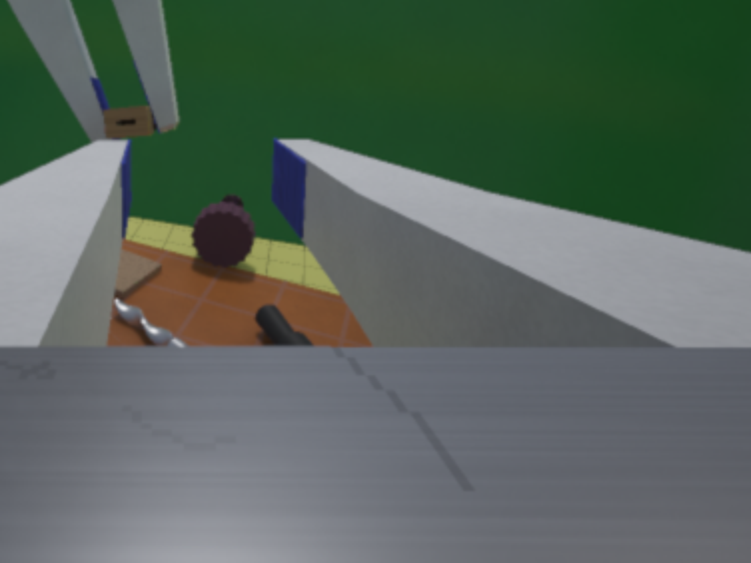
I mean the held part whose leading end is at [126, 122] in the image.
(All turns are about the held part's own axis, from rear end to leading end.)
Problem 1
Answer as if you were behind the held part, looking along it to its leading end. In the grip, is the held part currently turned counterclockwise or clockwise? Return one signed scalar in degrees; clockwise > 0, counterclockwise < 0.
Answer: -14.6
